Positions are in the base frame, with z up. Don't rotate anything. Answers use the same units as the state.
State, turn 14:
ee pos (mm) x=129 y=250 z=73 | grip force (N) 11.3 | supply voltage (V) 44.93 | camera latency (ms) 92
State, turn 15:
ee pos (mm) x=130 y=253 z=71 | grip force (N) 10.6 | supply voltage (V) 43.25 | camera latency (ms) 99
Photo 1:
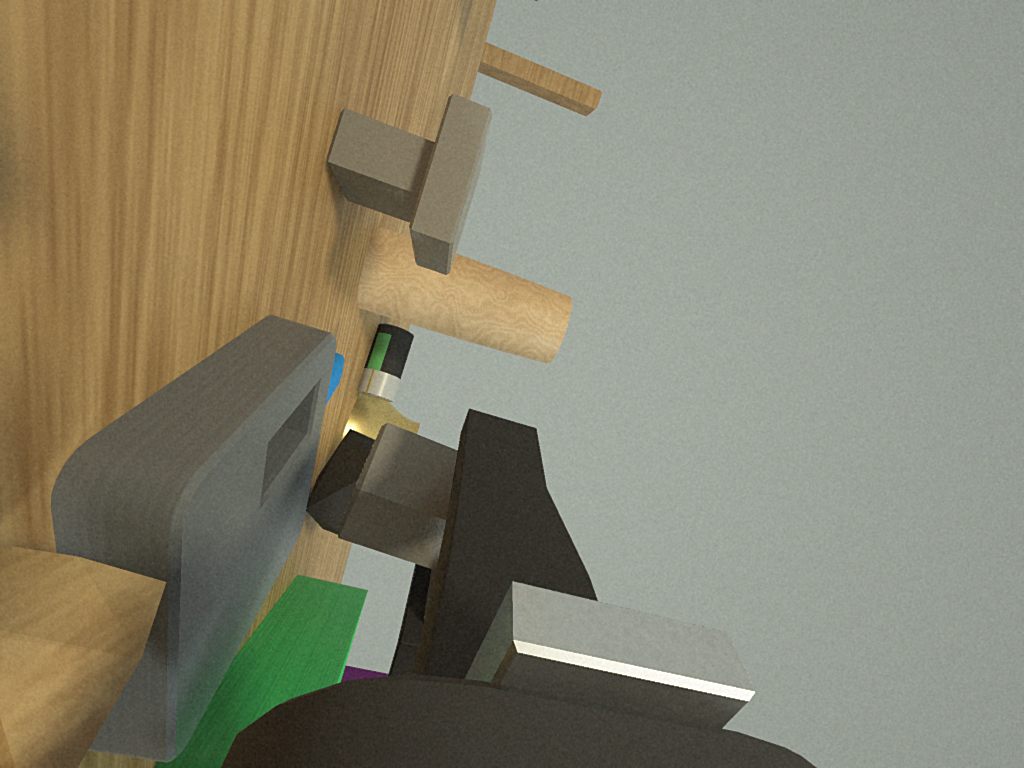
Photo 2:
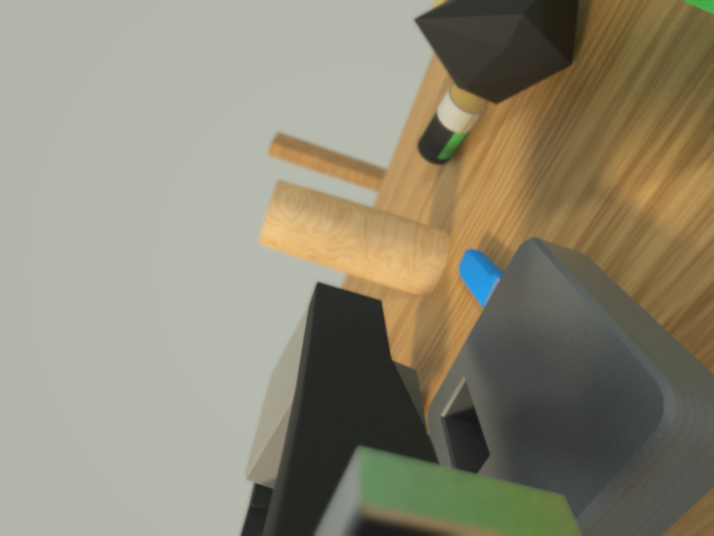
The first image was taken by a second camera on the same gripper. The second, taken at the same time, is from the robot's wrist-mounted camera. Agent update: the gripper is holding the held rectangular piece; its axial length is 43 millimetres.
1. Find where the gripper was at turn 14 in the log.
x=129 y=250 z=73
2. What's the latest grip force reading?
10.6 N
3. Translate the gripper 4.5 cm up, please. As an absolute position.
x=130 y=253 z=116
